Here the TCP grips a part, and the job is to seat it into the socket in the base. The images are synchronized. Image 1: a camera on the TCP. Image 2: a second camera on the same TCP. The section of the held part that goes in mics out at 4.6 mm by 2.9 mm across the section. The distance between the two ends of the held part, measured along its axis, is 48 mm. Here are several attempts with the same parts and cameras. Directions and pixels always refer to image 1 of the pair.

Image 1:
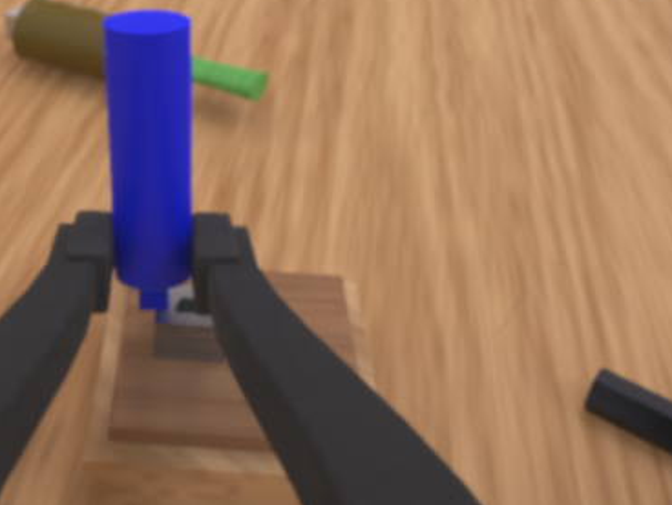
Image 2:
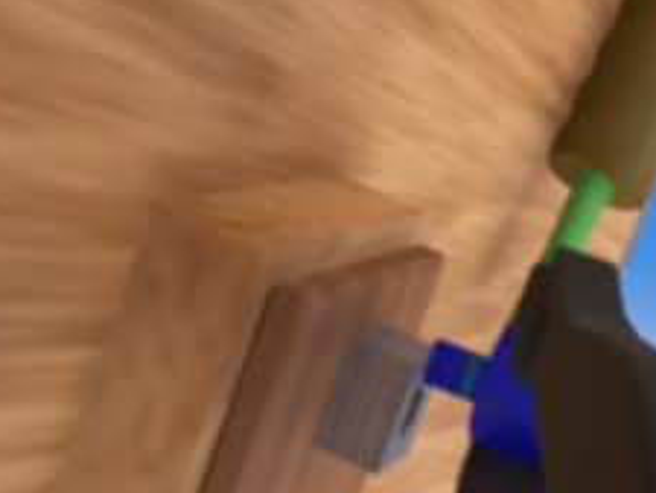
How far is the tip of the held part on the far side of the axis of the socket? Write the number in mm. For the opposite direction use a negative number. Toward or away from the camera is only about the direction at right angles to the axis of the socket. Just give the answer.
-0.4
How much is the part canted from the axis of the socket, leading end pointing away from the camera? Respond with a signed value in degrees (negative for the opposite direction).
1
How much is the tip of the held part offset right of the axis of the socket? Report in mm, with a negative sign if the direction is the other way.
-5.9
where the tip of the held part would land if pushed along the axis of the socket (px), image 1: x=153, y=305

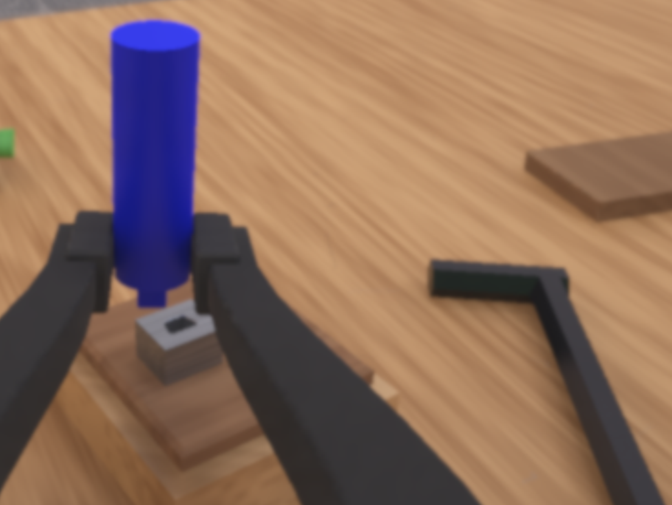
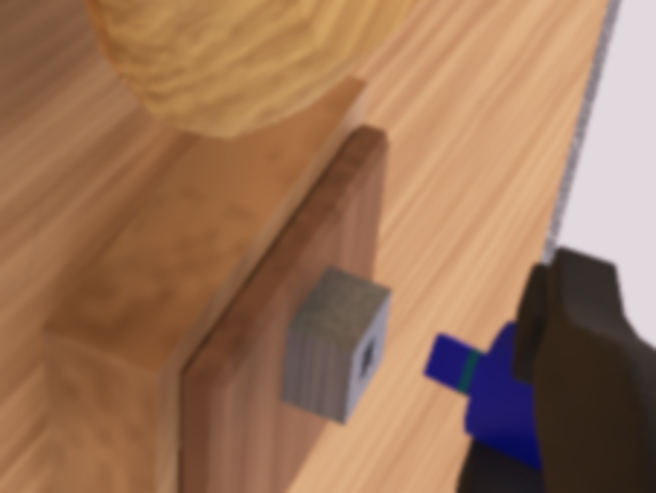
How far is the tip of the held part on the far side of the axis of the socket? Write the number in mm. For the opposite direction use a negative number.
-4.0
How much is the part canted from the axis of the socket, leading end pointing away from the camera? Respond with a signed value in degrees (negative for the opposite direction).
10
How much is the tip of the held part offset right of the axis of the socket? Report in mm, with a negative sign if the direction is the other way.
-4.3
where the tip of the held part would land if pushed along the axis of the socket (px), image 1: x=152, y=338

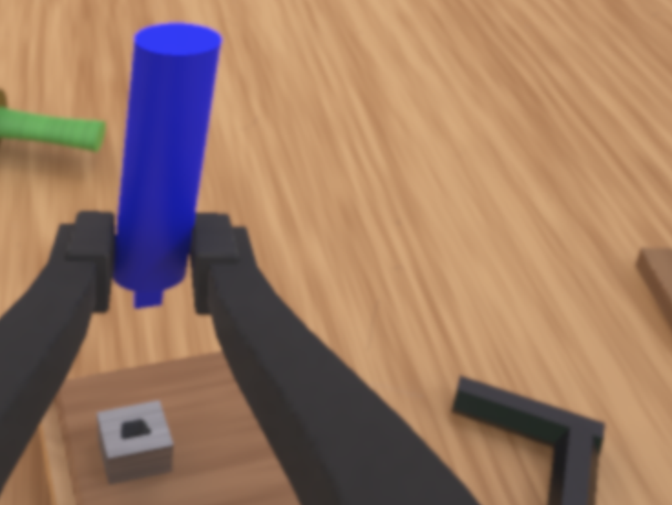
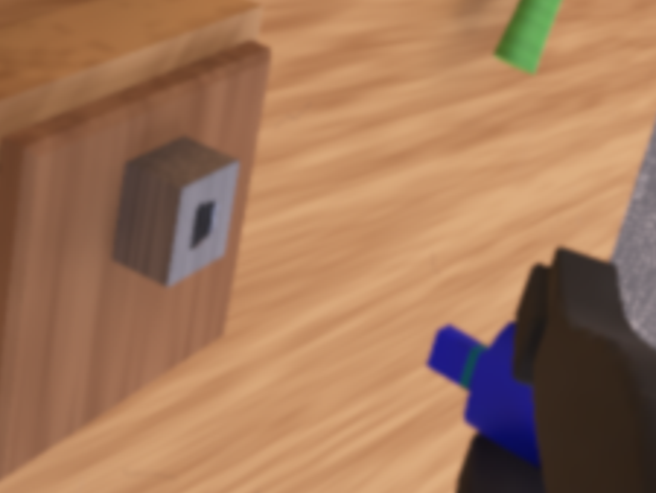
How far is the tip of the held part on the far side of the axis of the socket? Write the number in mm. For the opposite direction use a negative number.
2.6
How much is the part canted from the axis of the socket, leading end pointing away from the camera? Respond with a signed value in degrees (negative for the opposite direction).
1
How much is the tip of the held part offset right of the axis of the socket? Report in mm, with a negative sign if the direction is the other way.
1.8
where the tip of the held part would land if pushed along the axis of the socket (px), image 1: x=145, y=415

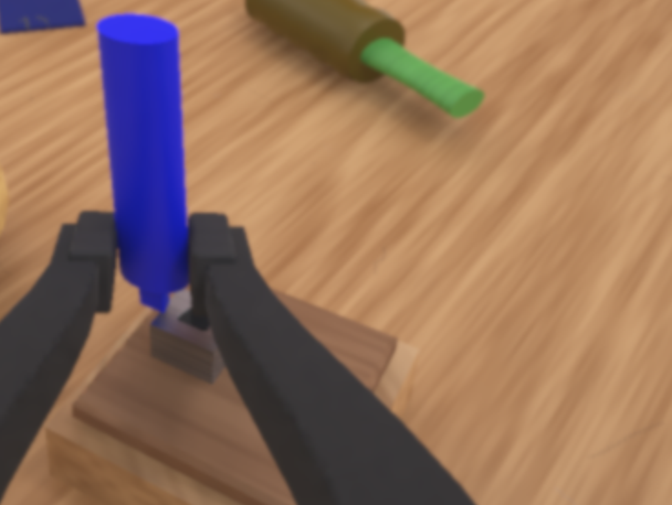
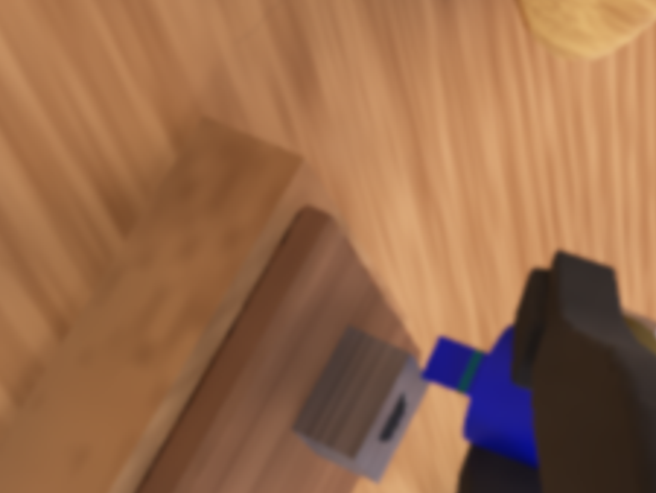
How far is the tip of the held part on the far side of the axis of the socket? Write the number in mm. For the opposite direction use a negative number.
2.2
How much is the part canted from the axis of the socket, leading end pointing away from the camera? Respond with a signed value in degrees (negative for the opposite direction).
-2
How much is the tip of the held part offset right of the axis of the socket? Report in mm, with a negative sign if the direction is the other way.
-6.2
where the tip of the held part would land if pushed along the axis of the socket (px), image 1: x=156, y=307
